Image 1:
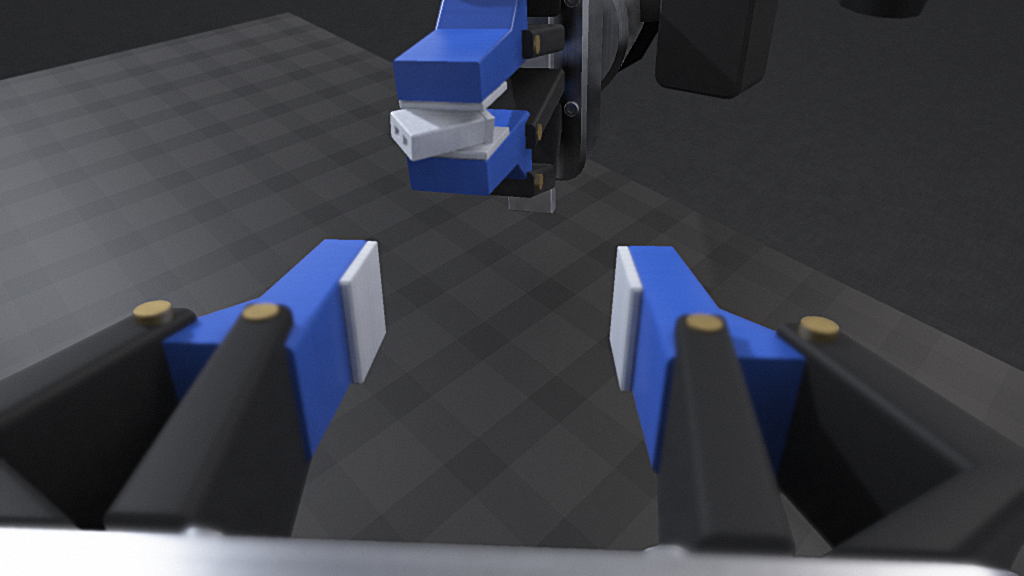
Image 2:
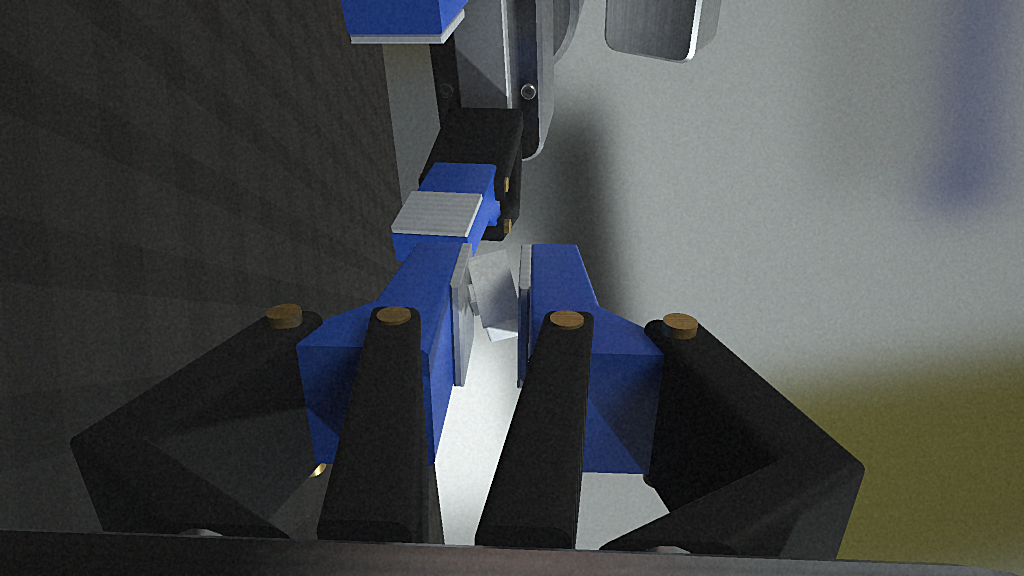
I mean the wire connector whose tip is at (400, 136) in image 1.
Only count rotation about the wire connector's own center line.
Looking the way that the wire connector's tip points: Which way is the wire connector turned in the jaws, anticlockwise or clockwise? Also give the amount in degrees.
Anticlockwise, 16°

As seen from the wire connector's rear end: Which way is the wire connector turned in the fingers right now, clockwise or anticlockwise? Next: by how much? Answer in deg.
Anticlockwise, 16°

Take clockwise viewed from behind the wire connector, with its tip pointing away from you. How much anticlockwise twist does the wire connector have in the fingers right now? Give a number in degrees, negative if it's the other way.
16

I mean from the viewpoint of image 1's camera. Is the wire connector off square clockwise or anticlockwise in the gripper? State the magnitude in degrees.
Clockwise, 16°
